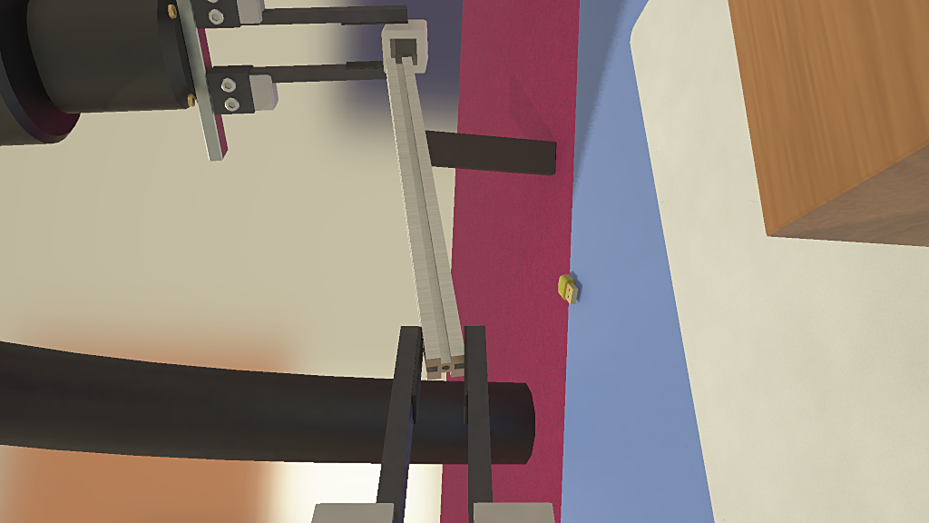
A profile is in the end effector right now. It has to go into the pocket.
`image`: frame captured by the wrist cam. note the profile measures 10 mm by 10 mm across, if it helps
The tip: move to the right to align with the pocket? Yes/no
Yes

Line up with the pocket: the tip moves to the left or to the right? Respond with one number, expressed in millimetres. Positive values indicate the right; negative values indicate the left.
+1

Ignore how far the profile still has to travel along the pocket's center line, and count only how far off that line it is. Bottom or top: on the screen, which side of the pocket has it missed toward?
bottom

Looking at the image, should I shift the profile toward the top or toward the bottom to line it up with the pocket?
Shift it toward the top of the image.

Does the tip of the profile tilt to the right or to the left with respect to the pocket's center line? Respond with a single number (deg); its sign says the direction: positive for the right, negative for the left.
-9

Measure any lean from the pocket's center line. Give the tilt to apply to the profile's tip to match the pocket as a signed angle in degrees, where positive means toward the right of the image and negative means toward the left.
+9°

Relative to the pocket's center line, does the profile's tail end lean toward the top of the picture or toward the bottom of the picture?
Down

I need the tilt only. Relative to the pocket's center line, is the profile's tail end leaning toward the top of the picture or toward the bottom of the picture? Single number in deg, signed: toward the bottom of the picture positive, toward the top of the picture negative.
+19

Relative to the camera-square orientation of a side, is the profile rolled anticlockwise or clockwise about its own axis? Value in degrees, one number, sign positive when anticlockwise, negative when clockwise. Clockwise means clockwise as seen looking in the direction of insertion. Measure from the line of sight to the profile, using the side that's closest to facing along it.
-5

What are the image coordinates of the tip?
(399, 69)

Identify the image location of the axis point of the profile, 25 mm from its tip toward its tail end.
(405, 108)

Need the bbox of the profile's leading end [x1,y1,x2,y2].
[385, 56, 412, 81]

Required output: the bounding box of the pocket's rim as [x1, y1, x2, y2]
[389, 38, 417, 65]

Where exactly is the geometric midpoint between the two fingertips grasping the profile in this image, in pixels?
(443, 339)

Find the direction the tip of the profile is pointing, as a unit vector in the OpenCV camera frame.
[-0.15, -0.75, 0.65]

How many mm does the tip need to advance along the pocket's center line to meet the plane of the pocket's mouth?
Hard to tell from nearly end-on: probably 3 to 33 mm. A look from the side would settle it.

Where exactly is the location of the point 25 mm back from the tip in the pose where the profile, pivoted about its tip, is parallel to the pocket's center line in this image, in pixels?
(393, 87)

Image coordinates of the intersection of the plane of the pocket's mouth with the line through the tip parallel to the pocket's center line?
(401, 62)
